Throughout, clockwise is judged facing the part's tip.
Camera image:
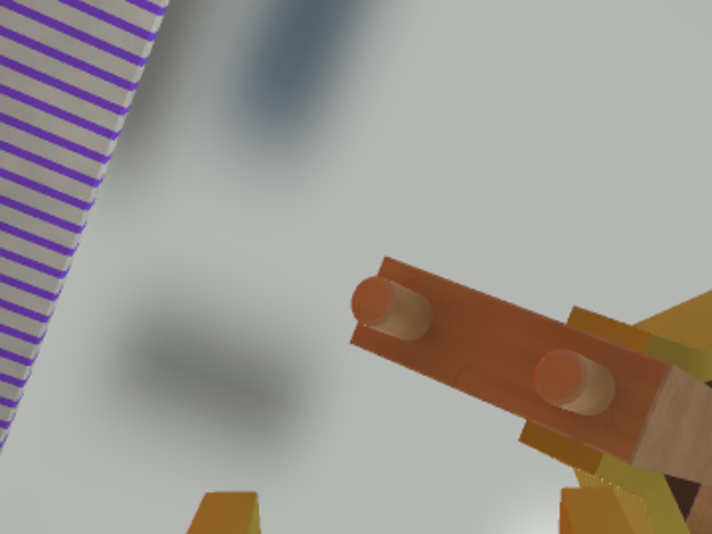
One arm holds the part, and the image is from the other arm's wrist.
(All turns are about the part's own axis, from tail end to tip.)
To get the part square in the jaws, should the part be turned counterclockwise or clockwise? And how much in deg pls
0°
